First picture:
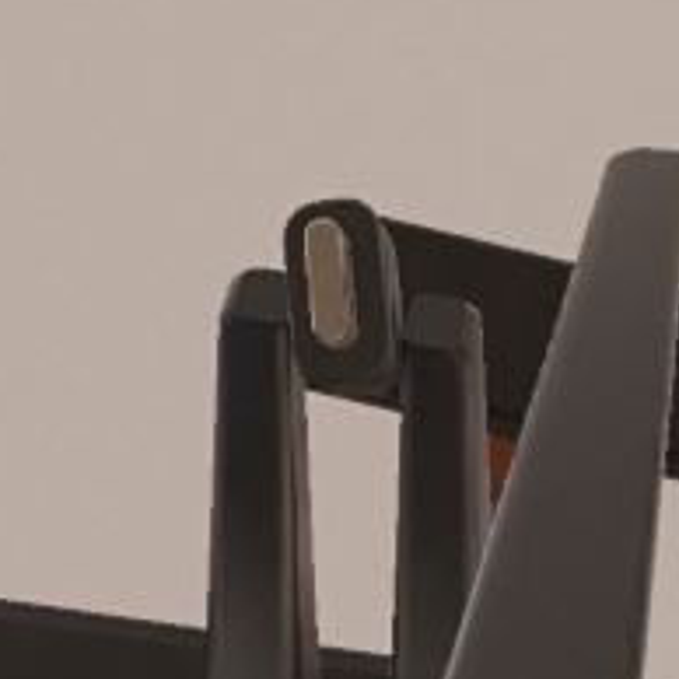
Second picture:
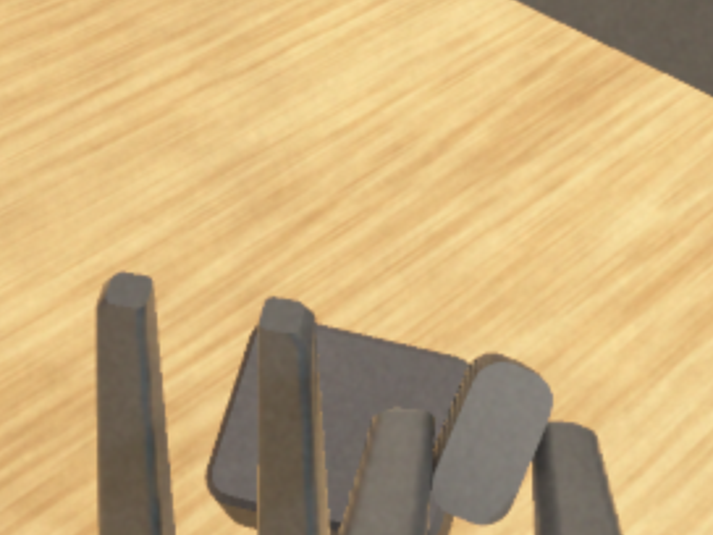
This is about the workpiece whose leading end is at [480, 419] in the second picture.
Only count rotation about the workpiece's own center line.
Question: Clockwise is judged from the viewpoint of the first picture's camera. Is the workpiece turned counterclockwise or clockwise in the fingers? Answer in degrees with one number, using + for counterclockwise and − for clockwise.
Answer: 18
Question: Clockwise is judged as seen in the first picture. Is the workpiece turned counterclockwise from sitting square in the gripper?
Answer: yes
